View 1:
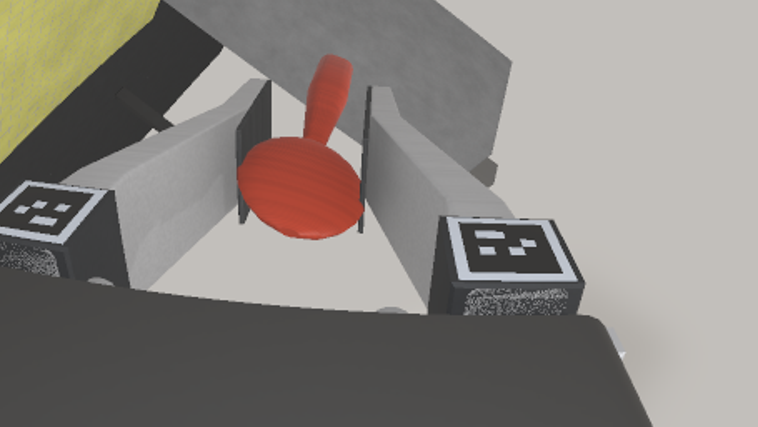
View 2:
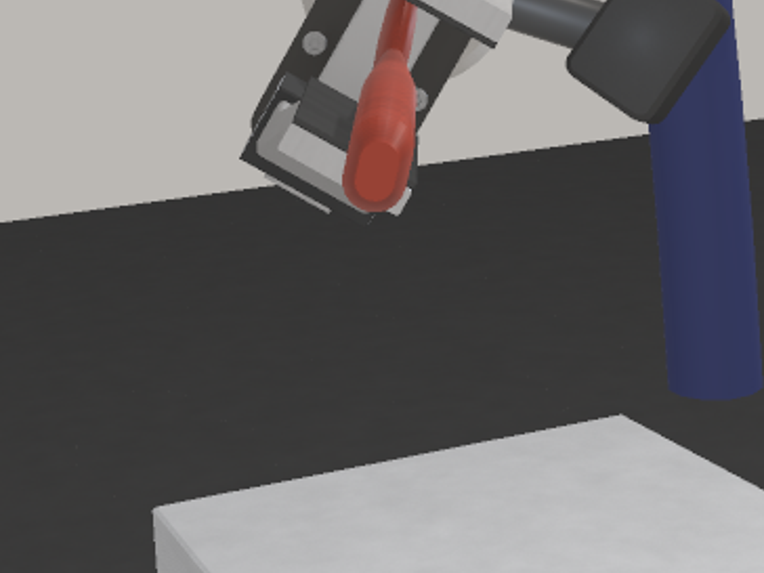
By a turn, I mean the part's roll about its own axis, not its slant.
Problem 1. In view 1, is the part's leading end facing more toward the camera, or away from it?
away
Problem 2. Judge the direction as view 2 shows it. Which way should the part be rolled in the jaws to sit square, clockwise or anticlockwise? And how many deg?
16 deg clockwise
